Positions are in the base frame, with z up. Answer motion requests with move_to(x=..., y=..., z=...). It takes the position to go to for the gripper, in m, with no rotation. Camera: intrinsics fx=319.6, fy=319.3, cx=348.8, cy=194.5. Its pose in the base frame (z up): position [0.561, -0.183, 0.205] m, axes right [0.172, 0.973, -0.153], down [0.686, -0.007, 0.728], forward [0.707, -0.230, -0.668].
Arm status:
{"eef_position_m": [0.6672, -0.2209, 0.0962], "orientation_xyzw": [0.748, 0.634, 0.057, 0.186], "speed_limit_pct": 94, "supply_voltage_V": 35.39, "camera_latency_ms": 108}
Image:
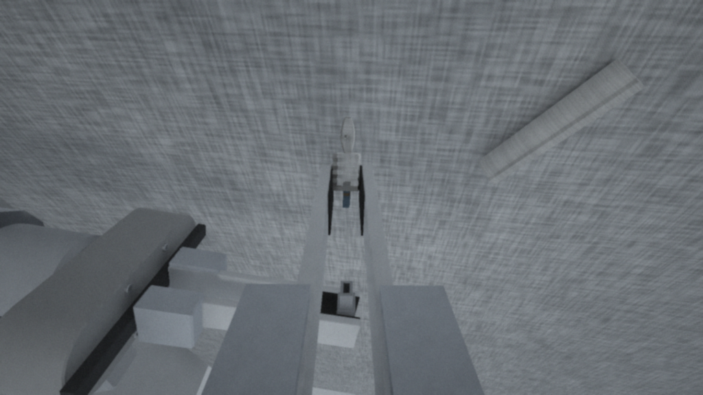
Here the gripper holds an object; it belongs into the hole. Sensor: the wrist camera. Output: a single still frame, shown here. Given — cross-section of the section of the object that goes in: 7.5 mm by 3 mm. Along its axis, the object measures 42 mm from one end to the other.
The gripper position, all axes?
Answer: [0.6672, -0.2209, 0.0962]
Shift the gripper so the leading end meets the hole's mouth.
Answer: move_to(x=0.7136, y=-0.2263, z=0.1153)
